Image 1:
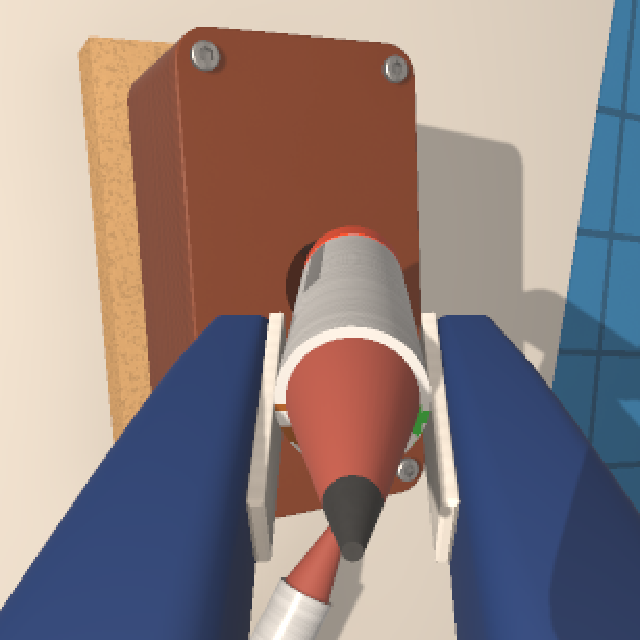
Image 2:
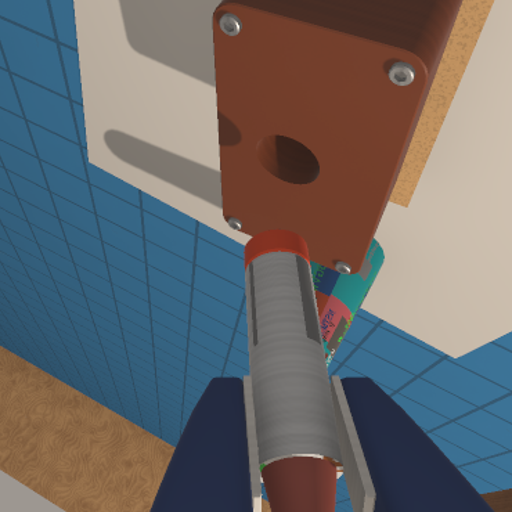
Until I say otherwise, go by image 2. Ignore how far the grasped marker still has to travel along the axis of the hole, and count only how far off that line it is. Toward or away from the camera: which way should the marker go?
Toward the camera

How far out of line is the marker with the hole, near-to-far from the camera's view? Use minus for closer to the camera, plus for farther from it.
+1.7 mm

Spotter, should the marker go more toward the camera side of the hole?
Yes

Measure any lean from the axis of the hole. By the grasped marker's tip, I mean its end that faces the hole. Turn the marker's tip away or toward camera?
toward

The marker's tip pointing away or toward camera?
away

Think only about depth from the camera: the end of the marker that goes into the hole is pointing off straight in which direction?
Away from the camera

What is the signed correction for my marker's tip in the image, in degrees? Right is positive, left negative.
23.5°

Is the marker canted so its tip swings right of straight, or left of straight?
Left

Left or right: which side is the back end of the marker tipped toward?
Right

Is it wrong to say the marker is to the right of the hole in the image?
No

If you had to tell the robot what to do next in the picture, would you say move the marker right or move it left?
I'd say move it left.

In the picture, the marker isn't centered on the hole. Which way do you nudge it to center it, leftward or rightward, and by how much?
Leftward, 8.6 mm
